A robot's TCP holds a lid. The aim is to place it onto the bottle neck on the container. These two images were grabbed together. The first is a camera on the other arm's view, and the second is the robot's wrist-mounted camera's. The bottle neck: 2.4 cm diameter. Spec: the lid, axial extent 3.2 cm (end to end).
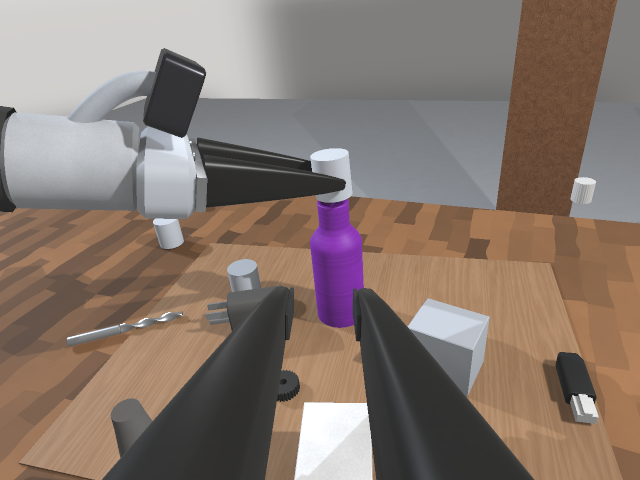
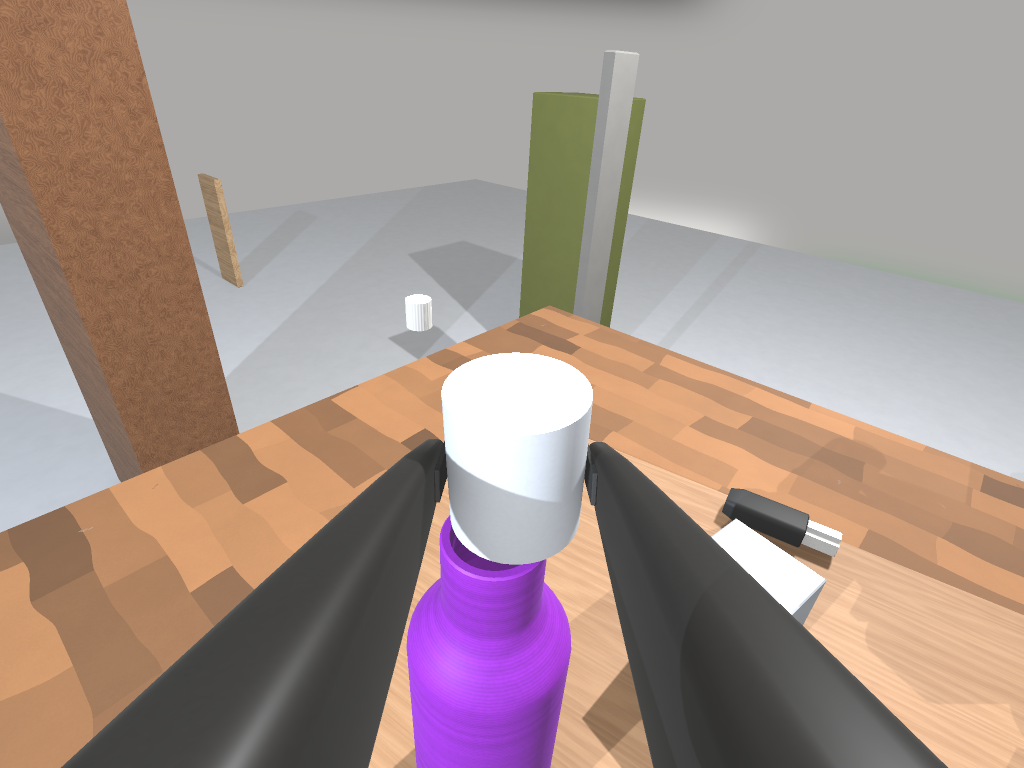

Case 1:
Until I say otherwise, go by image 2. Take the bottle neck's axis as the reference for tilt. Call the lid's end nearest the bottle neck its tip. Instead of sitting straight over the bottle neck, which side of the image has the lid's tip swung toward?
Right

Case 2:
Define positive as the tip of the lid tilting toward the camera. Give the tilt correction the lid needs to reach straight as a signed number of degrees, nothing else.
2

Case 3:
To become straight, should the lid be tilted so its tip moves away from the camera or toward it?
It should be tilted so its tip moves toward the camera.

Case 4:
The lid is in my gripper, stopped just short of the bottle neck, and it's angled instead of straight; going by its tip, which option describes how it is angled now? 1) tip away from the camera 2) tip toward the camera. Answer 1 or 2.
1

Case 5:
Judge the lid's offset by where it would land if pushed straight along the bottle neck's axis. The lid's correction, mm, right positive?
-4 mm
